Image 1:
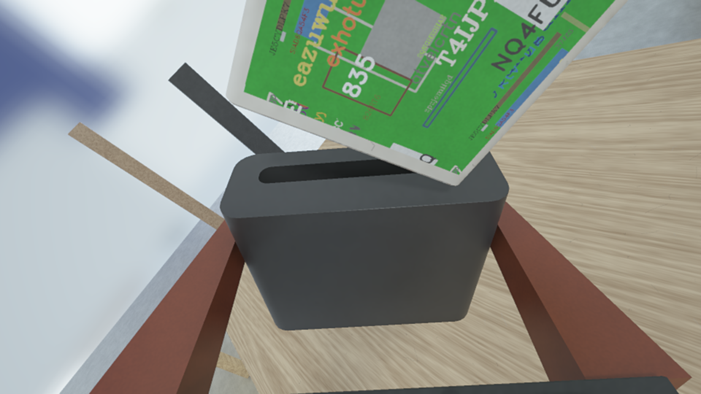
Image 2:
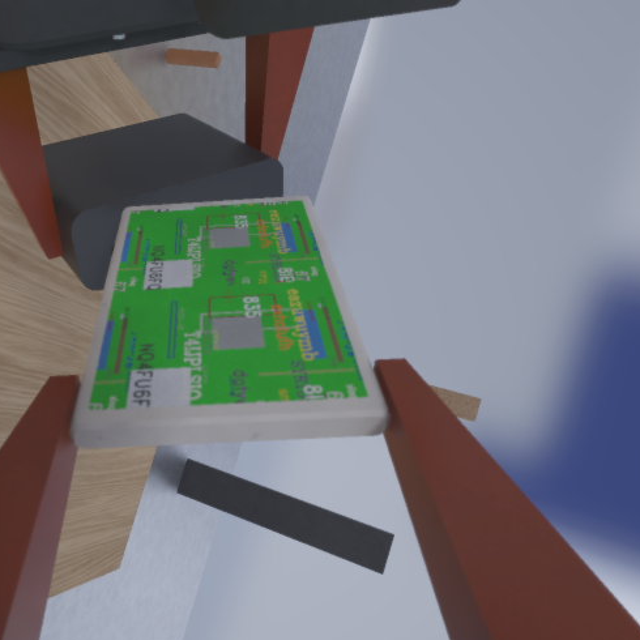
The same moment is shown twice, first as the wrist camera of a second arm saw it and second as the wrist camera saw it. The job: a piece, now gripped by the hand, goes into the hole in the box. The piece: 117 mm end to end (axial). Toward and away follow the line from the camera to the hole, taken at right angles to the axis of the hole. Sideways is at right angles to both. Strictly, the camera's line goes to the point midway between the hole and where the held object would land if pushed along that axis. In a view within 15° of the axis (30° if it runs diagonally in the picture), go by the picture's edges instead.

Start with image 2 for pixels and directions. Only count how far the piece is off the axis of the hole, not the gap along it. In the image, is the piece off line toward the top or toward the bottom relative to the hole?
Toward the top
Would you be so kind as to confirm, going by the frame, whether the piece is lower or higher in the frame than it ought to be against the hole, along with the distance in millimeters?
Higher, 12 mm
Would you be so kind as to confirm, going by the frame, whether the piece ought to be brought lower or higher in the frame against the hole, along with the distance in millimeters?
Lower, 12 mm
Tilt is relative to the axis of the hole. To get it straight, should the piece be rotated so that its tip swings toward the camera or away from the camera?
Toward the camera
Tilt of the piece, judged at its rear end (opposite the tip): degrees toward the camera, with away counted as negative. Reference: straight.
22°
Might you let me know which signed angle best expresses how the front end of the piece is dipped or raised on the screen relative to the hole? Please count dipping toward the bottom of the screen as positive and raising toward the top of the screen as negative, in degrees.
-20°
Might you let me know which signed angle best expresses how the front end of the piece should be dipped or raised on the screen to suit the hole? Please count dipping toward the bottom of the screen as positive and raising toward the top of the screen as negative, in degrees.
+20°
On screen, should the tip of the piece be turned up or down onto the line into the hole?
down
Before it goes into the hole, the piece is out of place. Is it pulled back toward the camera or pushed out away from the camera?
Pulled back
